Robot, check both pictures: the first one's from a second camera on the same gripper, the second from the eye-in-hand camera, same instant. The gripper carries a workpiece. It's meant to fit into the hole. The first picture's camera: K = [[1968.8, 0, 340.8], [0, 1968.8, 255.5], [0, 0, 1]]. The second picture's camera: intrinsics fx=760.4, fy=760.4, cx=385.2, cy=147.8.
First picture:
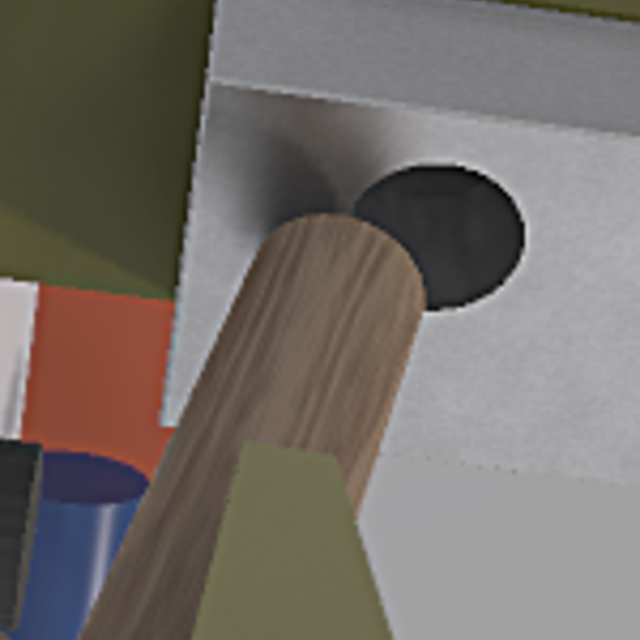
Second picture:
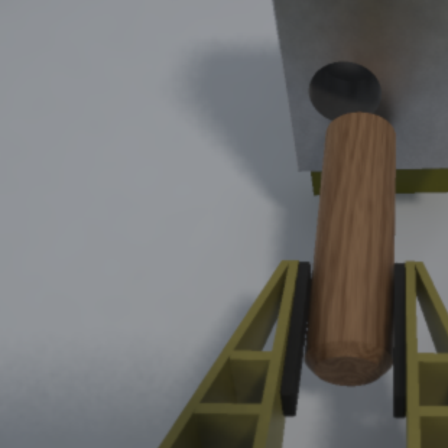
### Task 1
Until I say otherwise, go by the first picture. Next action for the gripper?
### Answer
Swing the workpiece's tail end 12° right and 3° to the far side, pivoting on its leading end. Shift the workpiece 8.5 mm right and 1.8 mm to the near side. Then push it straight in.
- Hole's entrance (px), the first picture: (434,239)
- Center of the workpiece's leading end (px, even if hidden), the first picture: (341,277)
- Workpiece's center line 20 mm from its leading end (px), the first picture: (289,411)
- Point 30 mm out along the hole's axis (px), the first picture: (444,458)
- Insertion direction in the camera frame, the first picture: [0.01, -0.59, 0.81]
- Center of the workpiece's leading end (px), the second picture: (361,130)
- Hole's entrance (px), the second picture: (345,93)
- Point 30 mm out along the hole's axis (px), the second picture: (335,175)
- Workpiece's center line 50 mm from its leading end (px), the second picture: (350,327)
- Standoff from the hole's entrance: 3.4 mm
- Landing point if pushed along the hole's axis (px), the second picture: (361,122)
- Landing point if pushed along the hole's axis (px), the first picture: (342,255)
